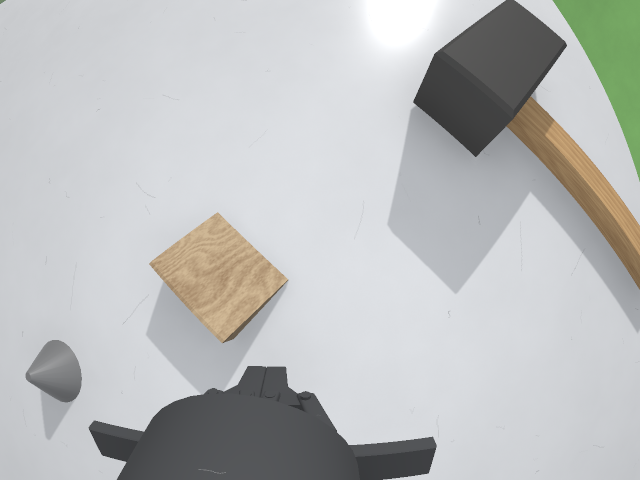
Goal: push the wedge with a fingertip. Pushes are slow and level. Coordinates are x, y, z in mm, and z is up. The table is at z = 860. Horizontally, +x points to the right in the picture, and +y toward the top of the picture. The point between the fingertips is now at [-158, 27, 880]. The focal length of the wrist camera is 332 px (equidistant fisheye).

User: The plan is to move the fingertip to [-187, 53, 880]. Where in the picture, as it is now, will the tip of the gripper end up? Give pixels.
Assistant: [213, 326]

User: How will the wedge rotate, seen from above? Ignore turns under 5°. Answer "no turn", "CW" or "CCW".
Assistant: CW
